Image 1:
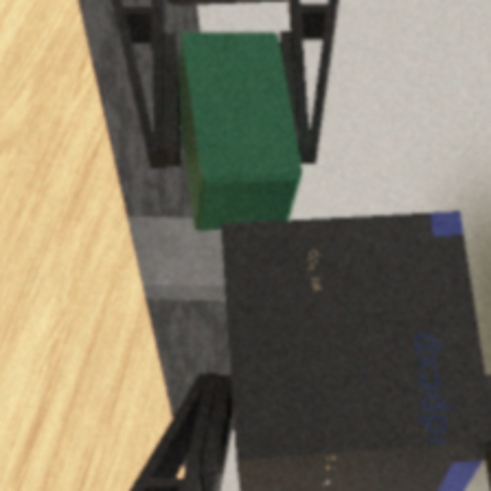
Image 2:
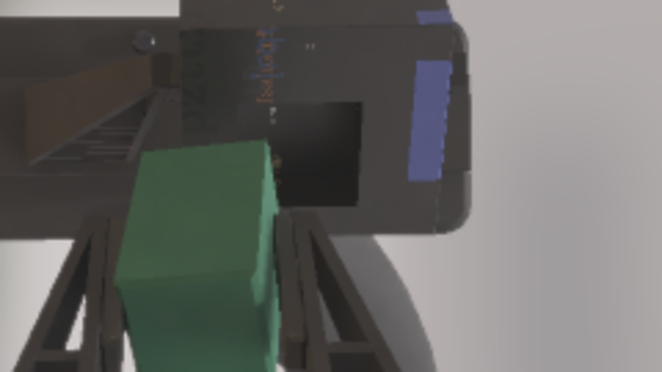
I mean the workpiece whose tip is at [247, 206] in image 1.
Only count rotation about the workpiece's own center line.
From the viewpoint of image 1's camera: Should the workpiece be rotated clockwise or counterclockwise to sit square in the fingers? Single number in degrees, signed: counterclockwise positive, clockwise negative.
8.1
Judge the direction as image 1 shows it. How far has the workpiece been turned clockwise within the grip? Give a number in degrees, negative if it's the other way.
8.1
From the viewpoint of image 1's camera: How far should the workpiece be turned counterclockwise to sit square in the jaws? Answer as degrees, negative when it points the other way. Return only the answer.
8.1
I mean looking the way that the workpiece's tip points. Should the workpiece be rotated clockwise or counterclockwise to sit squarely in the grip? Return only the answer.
clockwise
